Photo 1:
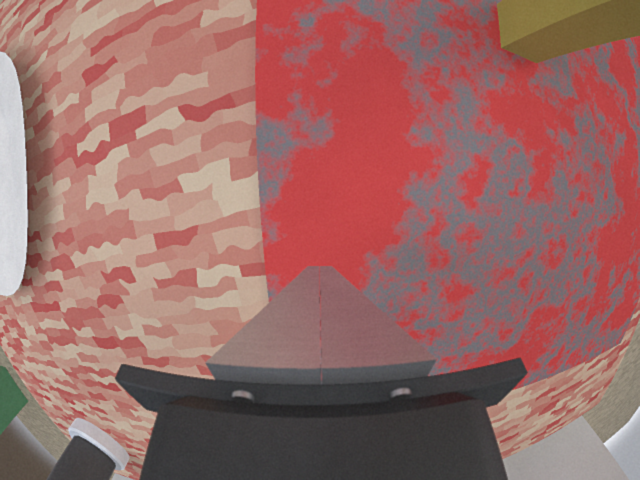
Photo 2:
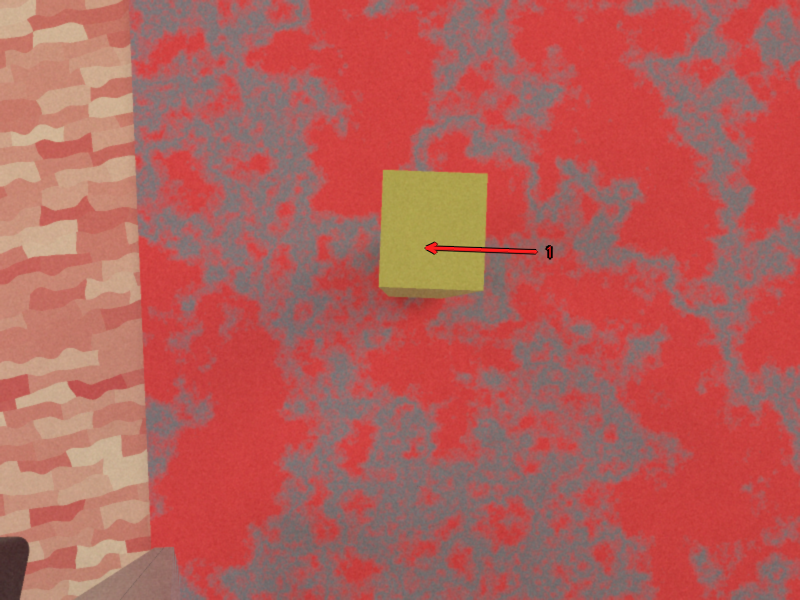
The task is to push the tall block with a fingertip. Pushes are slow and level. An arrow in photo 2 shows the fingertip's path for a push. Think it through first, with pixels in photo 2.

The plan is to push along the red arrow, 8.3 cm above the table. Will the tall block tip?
Center of mass: [422, 255]
Path: [535, 251] to [427, 247]
The push is 8.3 cm up, and the edge of the base is 1.4 cm past the center of mass.
Tipping takes table friction over about 0.2, and most tables have more.
Answer: Yes
